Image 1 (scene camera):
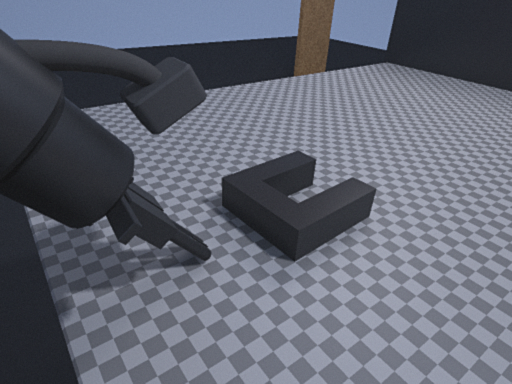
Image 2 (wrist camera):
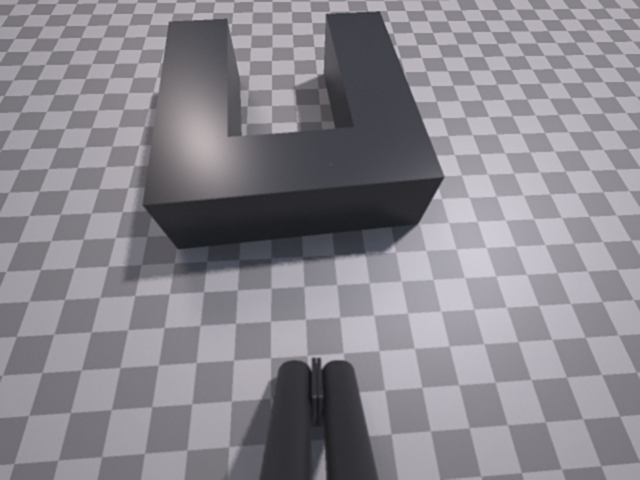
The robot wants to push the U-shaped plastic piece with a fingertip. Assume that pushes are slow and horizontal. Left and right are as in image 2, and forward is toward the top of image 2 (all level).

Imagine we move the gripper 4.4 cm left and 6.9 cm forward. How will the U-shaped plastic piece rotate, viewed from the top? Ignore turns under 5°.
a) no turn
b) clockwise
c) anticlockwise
b
